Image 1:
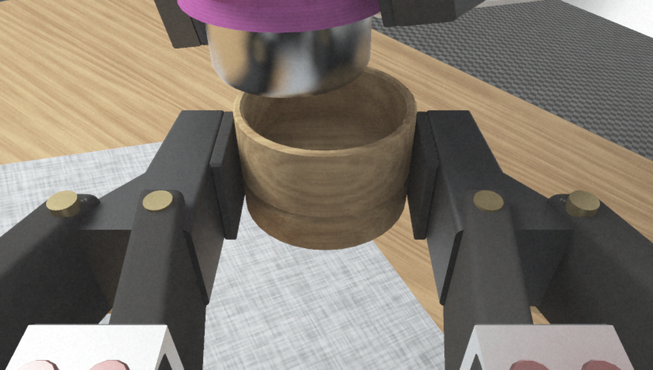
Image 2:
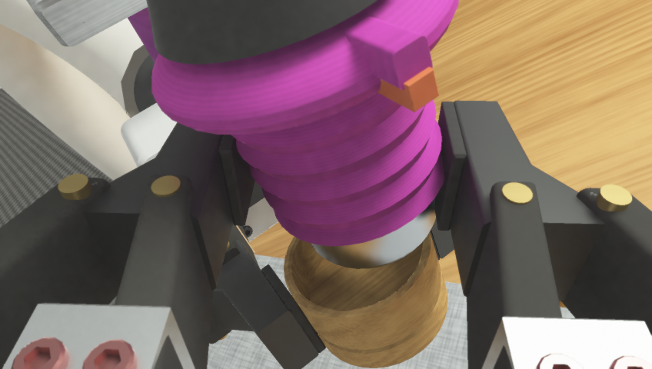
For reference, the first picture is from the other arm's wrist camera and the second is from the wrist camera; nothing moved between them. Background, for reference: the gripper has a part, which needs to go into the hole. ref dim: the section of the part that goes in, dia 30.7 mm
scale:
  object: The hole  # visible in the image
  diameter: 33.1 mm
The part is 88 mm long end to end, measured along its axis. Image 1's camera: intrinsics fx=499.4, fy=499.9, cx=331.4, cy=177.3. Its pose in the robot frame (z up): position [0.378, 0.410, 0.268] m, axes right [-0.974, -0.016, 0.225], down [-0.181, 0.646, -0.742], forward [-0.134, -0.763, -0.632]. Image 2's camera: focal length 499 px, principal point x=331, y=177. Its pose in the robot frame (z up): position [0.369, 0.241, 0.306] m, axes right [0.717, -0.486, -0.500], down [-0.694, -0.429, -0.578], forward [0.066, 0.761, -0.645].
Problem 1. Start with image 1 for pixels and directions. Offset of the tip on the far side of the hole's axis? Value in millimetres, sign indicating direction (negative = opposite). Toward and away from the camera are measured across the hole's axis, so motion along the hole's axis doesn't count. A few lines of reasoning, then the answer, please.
Image 1: tip at x=291, y=60, hole at x=325, y=101
Image 2: tip at x=372, y=217, hole at x=354, y=248
Let g be the gap along the axis, d the offset away from image 1's camera, and s the offset to the right in image 1
s ≈ -6.4 mm
In image 1 it looks 7.8 mm out along the axis: 0.86 g + 0.5 d + 0.02 s = 7.8
In image 2 it looks 4.8 mm out along the axis: 0.67 g - 0.7 d - 0.23 s = 4.8
Solving: g = 7.7 mm, d = 2.6 mm
Answer: +2.6
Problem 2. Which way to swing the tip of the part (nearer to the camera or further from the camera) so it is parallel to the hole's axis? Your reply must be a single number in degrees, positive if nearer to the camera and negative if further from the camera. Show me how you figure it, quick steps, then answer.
If it were straight, the part would be seen about 64° from end-on
It's seen about 65° from end-on
Its tail end leans 65 - 64 = 1° further from the camera, so its tip points nearer to the camera
Answer: -1
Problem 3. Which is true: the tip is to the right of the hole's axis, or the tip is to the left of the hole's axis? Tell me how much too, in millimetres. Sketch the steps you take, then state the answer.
Tip at x=291, y=60, hole at x=325, y=101
Gap along the axis ≈ 7.7 mm
Pushed straight in, it lands at x=293, y=95
Its miss has a component of 31.2 px to the left
Scale that way ≈ 4.9 px/mm
Offset = 31.2 / 4.9 = 6.4 mm
Answer: Left, 6.4 mm
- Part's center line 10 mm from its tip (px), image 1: x=288, y=10
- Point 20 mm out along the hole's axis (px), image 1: x=324, y=2
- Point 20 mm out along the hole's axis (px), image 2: x=327, y=191
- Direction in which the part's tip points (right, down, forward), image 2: [0.31, 0.71, 0.63]
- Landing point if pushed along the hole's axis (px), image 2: x=380, y=238
